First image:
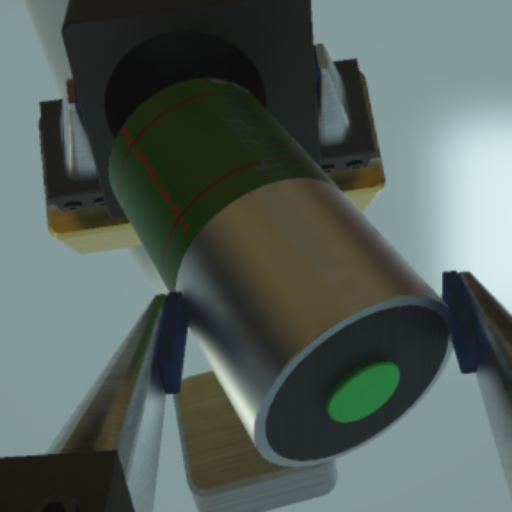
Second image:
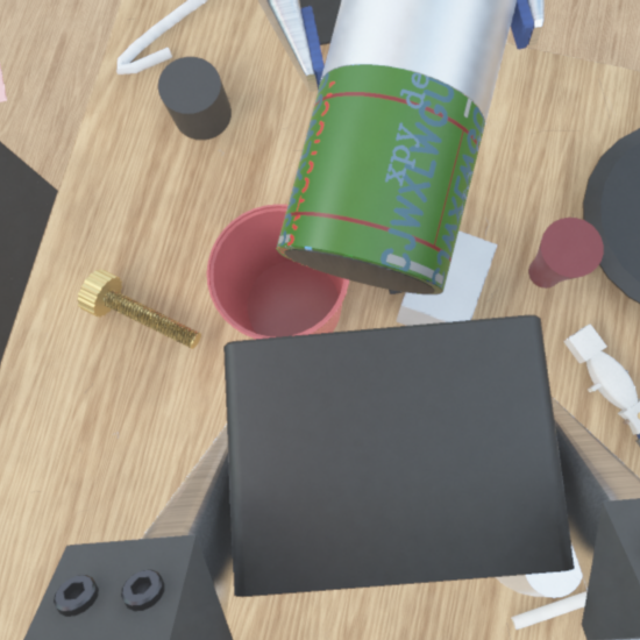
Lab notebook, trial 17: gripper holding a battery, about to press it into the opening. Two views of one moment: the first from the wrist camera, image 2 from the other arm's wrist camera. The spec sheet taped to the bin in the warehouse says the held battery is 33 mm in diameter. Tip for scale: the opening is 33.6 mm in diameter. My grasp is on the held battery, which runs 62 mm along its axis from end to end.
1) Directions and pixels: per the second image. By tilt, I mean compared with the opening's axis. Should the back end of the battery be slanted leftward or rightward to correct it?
It should be slanted leftward.
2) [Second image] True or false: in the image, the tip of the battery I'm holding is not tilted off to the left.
False
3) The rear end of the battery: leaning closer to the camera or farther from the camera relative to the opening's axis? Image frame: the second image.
Closer
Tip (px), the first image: (190, 153)
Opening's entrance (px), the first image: (186, 107)
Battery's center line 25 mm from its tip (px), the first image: (247, 231)
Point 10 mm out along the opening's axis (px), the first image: (188, 130)
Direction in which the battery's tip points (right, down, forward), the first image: [-0.46, -0.56, 0.69]
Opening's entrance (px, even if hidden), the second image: (367, 353)
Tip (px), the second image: (359, 273)
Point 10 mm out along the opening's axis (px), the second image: (362, 302)
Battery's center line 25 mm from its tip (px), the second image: (391, 149)
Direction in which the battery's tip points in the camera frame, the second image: [-0.25, 0.97, -0.04]
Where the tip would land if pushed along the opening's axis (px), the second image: (366, 351)
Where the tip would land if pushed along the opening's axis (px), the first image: (187, 115)
